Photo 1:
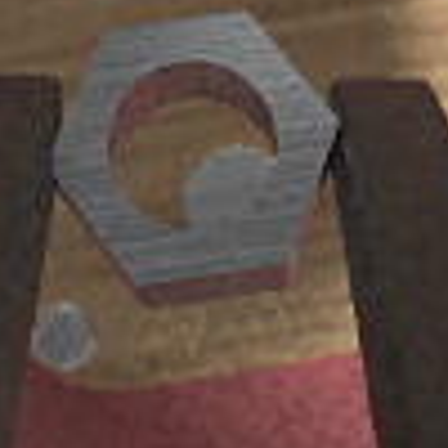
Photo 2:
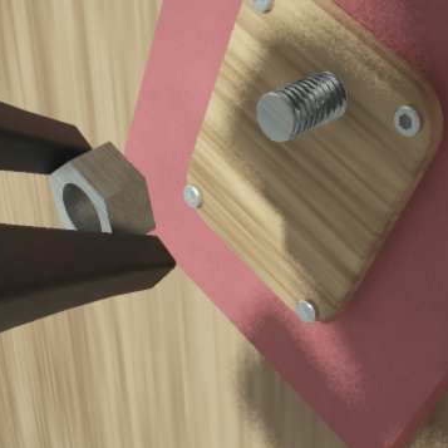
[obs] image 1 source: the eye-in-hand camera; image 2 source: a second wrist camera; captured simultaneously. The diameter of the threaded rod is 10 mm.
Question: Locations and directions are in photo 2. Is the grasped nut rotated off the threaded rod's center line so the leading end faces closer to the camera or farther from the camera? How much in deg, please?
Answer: 5 degrees closer
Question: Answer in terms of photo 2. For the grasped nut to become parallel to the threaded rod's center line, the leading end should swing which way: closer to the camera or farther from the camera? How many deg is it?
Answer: 5 degrees farther
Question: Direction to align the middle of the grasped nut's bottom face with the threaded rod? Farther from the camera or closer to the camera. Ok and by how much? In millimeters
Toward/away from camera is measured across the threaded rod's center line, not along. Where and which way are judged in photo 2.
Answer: 5 mm farther
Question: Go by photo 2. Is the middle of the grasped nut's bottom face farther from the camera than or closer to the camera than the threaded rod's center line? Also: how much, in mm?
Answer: 5 mm closer
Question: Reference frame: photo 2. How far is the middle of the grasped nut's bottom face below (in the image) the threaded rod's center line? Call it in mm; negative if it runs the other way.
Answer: 2
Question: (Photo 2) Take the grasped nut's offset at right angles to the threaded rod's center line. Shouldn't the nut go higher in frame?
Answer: Yes
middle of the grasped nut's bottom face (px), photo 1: (197, 176)
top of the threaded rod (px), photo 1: (237, 201)
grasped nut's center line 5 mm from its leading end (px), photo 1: (194, 157)
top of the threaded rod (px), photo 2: (273, 117)
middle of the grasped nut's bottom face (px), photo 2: (122, 191)
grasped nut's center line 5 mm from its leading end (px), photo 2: (98, 203)
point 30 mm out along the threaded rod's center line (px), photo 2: (153, 167)
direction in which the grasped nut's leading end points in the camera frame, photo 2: [0.78, -0.46, 0.42]
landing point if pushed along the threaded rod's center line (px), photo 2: (292, 120)
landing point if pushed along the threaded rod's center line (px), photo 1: (197, 239)
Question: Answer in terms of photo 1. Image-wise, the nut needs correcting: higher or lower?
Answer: Higher
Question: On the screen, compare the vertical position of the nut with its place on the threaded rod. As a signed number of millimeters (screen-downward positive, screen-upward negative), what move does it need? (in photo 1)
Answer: -3 mm
